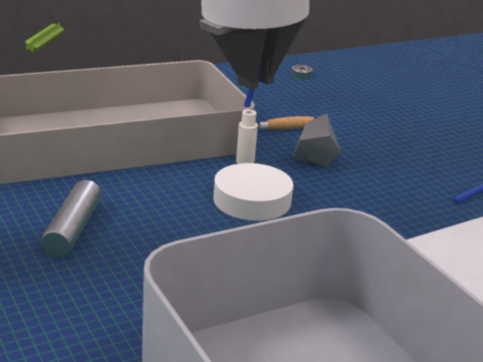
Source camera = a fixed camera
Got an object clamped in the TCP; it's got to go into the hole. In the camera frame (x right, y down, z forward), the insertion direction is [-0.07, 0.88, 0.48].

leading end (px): [246, 106]
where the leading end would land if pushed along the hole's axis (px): [246, 110]
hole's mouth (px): [249, 112]
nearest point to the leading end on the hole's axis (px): [249, 108]
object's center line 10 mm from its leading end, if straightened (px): [247, 95]
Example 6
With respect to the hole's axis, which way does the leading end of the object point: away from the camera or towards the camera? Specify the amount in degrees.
Can't tell exactly from this view: somewhere between 16° towards and 17° away. A closer look or another angle would help.
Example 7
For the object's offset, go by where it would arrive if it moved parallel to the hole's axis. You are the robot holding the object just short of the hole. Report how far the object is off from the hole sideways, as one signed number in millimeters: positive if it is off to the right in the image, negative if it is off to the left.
-2.6 mm
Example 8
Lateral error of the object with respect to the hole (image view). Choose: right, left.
Left
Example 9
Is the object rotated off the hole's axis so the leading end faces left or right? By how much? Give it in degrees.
left, 11°
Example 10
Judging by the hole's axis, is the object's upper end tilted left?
no
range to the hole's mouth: 65.1 cm
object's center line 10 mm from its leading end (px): [249, 95]
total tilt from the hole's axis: 11°
